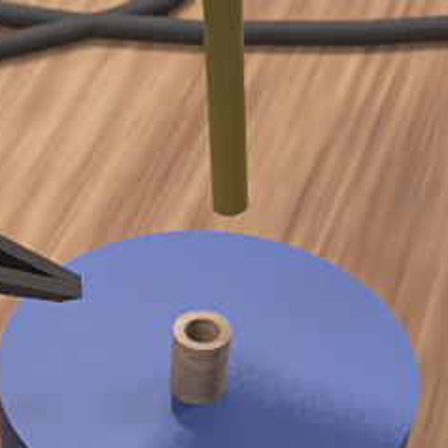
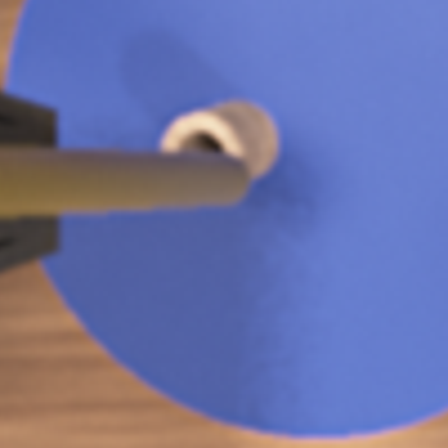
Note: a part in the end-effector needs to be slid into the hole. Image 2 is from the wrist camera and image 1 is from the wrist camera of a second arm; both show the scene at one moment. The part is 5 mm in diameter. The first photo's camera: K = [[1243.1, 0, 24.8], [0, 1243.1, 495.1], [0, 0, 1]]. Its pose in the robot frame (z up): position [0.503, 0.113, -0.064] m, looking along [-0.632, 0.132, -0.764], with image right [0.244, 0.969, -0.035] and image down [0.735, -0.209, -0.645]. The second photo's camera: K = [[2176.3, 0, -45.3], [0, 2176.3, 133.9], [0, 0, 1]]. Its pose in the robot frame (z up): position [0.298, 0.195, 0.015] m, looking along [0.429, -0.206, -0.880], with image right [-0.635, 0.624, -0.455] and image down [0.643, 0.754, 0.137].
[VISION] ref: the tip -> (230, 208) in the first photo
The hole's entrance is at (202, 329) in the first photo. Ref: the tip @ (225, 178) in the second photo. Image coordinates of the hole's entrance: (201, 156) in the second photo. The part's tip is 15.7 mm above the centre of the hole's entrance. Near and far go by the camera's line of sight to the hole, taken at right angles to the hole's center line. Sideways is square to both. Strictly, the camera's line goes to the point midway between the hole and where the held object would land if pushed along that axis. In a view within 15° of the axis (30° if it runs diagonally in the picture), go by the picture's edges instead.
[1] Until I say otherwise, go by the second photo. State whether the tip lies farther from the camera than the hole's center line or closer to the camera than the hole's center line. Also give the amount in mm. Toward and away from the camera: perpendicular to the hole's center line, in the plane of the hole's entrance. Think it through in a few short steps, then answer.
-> The second photo: tip at (225, 178), hole at (201, 156)
The first photo: tip at (230, 208), hole at (202, 329)
Let g be the gap along the axis, d the offset away from the second photo's camera, and s the offset downward in the second photo
s ≈ 2.9 mm
In the second photo it looks -1.3 mm out along the axis: 0.38 g + 0.92 d - 0.02 s = -1.3
In the first photo it looks 17.0 mm out along the axis: 0.74 g - 0.67 d + 0.06 s = 17.0
Solving: g = 15.7 mm, d = -7.8 mm
Answer: 7.8 mm closer

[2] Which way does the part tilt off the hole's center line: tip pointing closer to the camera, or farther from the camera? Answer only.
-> Farther

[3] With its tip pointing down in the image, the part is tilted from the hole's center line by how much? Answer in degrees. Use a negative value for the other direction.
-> 7

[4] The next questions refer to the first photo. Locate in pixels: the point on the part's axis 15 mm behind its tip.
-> (226, 108)

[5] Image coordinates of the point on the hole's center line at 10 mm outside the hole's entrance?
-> (207, 276)

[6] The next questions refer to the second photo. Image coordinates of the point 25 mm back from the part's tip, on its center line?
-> (135, 179)

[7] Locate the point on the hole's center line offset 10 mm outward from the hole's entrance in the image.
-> (164, 171)

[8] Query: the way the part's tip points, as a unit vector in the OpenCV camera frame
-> [0.41, 0.02, 0.91]

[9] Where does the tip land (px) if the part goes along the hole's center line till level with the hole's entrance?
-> (280, 154)

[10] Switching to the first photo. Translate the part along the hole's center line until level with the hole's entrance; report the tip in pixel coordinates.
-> (220, 294)

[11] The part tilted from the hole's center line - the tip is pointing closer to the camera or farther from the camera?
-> Closer

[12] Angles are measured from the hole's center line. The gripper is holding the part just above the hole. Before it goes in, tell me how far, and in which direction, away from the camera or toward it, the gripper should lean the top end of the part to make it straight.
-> 6 degrees, toward the camera

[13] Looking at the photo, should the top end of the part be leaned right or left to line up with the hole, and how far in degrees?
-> Right, 7°

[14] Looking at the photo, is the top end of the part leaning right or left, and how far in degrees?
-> Left, 7°
